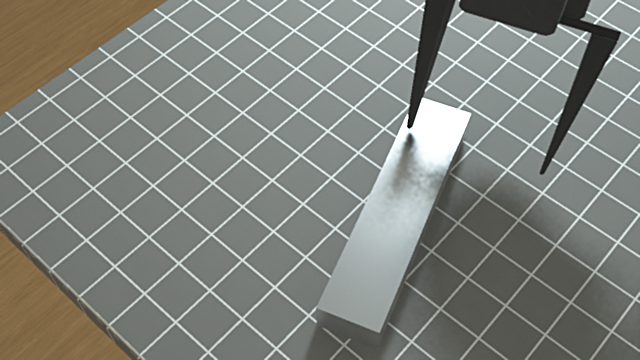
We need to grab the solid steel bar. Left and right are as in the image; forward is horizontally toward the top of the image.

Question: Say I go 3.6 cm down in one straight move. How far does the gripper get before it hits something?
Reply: About 0.4 cm
